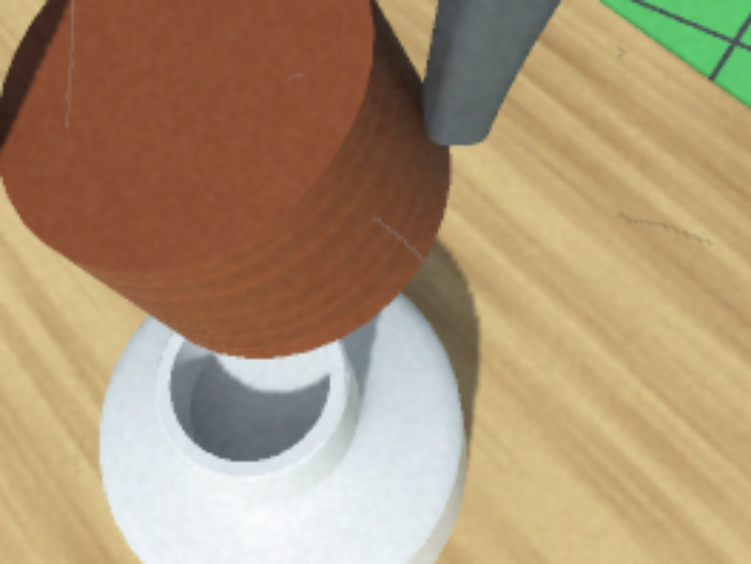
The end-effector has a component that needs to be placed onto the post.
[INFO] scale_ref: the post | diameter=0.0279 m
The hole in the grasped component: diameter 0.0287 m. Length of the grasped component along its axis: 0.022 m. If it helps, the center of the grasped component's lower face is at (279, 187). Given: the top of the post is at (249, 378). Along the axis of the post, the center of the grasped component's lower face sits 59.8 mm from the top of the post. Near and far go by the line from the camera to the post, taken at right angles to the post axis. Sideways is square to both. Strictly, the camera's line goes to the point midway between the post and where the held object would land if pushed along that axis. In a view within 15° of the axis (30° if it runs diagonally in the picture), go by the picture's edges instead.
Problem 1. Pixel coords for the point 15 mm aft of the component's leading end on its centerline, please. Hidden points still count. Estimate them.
(210, 112)
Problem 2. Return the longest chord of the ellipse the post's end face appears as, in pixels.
194
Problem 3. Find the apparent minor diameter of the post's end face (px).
181
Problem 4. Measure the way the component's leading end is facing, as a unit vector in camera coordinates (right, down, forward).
[0.40, 0.47, 0.79]
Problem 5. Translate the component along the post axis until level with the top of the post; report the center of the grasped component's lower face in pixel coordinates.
(358, 390)
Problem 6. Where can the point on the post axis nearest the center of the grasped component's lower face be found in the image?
(123, 177)
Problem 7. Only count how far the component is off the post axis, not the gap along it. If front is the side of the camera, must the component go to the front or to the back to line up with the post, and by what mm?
To the back, 9 mm.
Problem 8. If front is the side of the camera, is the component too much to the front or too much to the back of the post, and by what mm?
Too much to the front, 9 mm.
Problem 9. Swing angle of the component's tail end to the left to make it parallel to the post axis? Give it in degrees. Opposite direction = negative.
-11
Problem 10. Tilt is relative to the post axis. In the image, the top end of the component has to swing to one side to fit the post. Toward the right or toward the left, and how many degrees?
Toward the right, 11°
